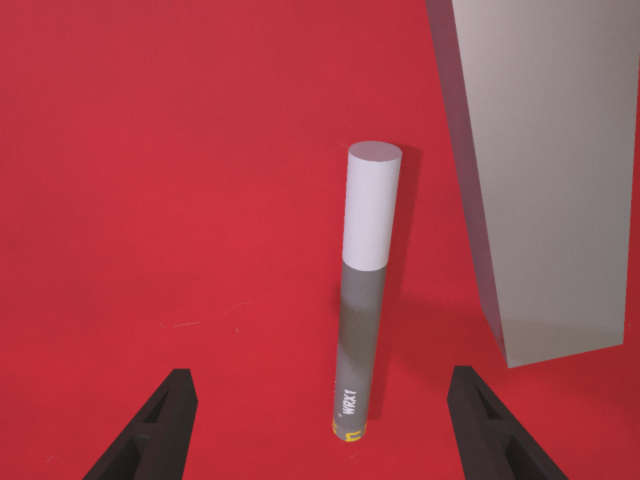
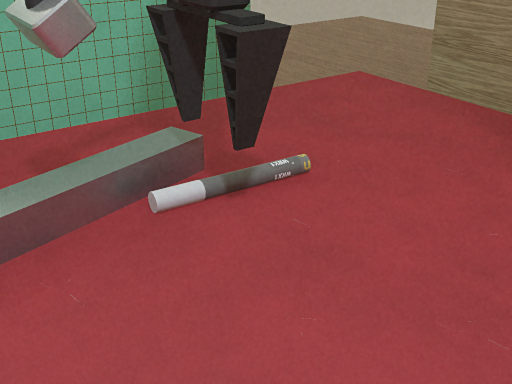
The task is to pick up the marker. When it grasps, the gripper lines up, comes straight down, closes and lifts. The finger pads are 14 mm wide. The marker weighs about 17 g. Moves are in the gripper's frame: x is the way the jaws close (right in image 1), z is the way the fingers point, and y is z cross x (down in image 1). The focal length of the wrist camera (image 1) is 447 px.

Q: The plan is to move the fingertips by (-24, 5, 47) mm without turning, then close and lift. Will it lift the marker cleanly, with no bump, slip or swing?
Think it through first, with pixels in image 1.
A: Open fingertips: (161, 288) and (351, 285)
Their height above the table: 11 mm
Way in: a finger hits the marker at (363, 309).
Answer: No.

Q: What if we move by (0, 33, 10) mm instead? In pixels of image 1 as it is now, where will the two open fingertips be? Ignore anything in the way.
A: (218, 424) and (427, 422)

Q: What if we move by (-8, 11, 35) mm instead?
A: (200, 323) and (399, 321)

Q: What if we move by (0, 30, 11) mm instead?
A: (217, 415) and (428, 413)

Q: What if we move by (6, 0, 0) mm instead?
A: (215, 385) and (471, 382)
